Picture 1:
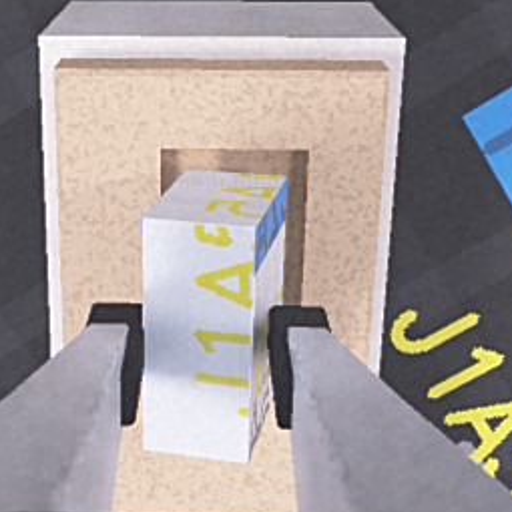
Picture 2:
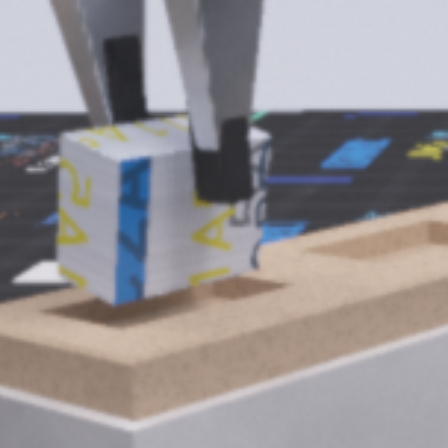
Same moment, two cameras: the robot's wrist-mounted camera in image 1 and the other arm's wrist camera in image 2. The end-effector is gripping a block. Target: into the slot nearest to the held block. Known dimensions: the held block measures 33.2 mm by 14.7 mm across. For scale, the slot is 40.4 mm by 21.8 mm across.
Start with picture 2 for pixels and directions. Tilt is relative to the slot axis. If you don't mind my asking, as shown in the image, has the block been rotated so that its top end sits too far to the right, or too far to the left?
Its top end sits 7.8° too far to the right.
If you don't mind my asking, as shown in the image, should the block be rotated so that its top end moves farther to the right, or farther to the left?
Its top end should move 7.8° farther to the left.
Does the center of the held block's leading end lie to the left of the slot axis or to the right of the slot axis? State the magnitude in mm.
1.2 mm left
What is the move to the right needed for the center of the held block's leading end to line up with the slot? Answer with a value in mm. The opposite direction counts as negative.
1.2
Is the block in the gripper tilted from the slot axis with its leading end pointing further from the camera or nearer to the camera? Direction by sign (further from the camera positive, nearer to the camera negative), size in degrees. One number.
9.6
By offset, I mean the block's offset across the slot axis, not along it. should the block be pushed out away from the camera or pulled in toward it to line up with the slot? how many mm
pushed out away from the camera, 0.6 mm
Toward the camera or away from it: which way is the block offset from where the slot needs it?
Toward
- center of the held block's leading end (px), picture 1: (233,280)
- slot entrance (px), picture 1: (231,277)
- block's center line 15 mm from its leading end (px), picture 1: (212,318)
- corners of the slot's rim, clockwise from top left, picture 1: (160,148), (309,150), (296,397), (160,394)
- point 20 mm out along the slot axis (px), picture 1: (233,329)
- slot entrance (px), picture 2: (169,298)
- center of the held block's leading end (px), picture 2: (160,273)
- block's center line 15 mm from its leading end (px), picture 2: (165,188)
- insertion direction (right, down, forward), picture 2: [0.02, 0.92, 0.40]
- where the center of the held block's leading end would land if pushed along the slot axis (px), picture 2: (163,299)
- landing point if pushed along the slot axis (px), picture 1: (233,270)
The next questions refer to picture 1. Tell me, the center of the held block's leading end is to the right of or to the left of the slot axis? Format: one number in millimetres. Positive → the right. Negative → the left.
0.4
